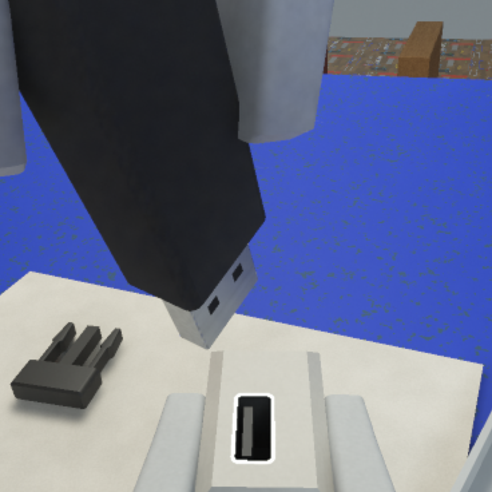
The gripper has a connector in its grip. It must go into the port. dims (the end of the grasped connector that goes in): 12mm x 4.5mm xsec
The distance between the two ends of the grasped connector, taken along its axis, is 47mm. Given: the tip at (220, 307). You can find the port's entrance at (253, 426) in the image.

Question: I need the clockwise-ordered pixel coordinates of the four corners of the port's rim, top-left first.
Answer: (237, 395), (271, 396), (271, 461), (233, 461)
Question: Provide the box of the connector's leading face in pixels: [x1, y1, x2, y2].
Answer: [179, 267, 259, 351]
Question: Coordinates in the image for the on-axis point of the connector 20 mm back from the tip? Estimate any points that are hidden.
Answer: (179, 202)
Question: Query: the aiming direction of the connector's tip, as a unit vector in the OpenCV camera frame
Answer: [0.17, 0.59, 0.79]
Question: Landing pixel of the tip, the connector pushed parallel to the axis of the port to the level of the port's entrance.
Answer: (225, 429)
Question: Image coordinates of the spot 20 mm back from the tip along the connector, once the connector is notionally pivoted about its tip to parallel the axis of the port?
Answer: (214, 162)
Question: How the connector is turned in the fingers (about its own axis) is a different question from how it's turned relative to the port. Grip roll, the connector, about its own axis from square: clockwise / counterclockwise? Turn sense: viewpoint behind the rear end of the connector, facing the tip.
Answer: Counterclockwise
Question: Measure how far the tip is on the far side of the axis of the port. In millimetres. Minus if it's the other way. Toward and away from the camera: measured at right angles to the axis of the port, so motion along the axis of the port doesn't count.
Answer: -0.4
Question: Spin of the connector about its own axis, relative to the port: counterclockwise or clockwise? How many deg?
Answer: Clockwise, 33°
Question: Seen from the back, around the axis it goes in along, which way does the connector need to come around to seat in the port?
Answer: Counterclockwise
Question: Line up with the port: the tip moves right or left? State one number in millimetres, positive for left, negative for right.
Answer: -4.1
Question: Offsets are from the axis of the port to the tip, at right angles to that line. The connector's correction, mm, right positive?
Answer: 4.1 mm
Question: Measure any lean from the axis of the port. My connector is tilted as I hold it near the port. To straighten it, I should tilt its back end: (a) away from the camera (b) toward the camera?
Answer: a
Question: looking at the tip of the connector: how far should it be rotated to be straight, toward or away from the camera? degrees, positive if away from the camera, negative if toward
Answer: -19°
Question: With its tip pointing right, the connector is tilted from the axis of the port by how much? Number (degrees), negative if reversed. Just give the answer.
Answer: 10
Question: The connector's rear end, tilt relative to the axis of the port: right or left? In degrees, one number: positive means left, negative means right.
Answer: 10
